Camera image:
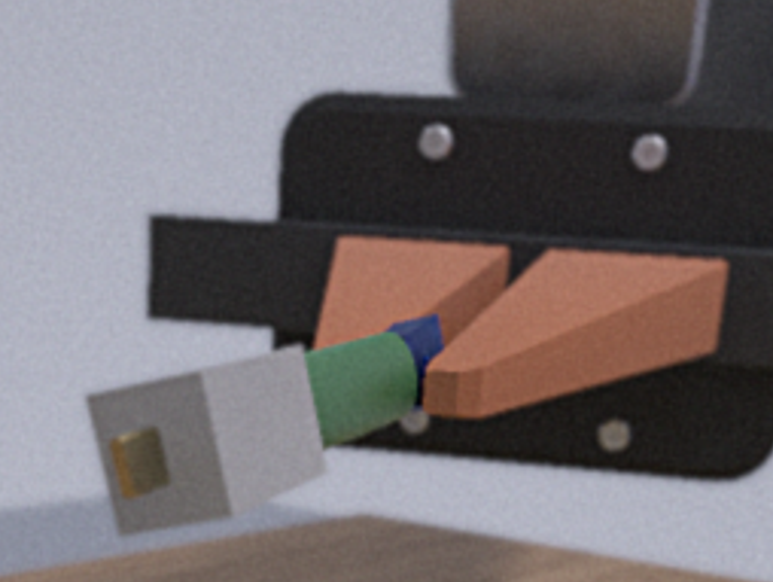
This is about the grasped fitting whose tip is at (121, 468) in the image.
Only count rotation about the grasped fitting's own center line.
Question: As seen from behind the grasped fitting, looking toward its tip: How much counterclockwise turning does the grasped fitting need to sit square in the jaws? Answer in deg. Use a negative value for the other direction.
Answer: +16

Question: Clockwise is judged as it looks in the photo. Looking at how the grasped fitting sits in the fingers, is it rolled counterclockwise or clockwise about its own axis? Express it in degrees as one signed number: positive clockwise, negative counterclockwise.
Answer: -16
